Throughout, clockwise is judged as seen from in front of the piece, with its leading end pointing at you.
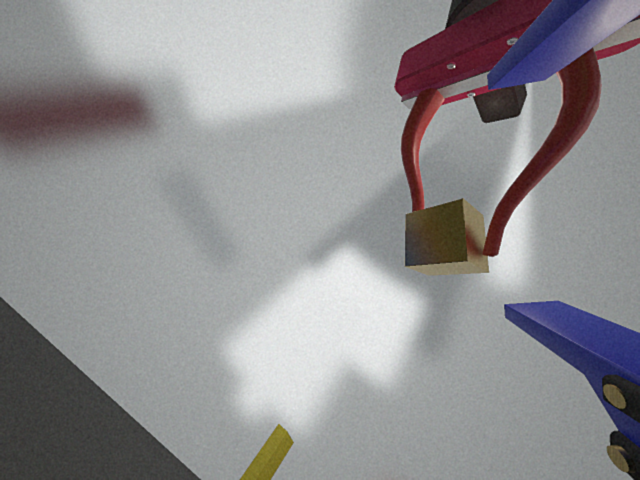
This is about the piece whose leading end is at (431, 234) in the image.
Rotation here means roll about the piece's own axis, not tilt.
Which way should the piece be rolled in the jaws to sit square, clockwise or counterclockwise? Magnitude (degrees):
Clockwise, 18.4°

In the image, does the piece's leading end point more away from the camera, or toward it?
Toward
